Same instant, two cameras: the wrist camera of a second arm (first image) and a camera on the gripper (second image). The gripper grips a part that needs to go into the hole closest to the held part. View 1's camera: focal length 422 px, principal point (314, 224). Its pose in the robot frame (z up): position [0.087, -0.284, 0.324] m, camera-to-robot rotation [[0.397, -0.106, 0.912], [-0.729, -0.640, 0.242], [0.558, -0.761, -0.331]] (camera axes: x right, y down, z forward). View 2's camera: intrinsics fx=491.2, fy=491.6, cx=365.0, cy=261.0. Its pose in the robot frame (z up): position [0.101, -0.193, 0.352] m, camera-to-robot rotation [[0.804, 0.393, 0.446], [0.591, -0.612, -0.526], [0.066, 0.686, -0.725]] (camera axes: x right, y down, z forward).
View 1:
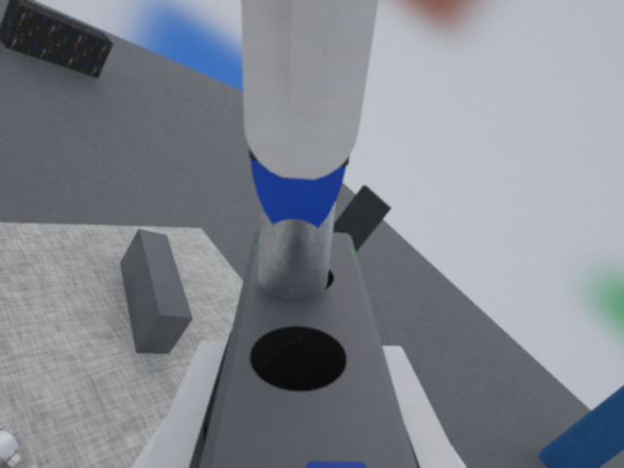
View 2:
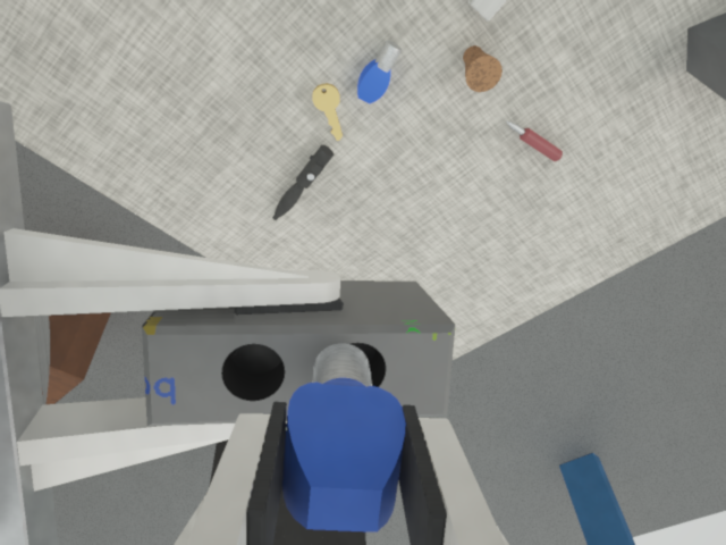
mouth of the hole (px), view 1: (298, 275)
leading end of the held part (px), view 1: (293, 281)
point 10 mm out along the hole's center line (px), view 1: (301, 227)
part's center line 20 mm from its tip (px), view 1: (299, 179)
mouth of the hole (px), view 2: (356, 370)
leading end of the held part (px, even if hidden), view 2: (341, 368)
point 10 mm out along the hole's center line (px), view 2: (362, 392)
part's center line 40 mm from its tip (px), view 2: (344, 491)
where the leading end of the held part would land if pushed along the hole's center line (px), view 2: (341, 366)
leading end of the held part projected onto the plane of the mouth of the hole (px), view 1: (292, 284)
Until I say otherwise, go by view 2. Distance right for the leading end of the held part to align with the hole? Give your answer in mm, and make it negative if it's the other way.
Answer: 3.1
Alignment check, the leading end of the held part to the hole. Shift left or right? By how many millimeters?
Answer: right, 3.1 mm
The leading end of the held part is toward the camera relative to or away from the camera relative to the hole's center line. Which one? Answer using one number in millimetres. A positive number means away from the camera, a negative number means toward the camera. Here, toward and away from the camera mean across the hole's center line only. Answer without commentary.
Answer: -1.9
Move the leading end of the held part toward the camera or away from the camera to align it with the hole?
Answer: away
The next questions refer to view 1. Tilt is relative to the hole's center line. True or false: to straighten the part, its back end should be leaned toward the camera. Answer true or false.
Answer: false
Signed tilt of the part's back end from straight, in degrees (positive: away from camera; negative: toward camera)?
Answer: -5°
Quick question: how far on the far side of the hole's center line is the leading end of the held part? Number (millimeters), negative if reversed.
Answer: -3.5
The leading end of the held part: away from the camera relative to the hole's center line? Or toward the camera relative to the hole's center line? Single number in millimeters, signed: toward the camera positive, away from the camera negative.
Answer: 3.5
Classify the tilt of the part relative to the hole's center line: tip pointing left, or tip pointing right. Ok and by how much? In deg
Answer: left, 1°
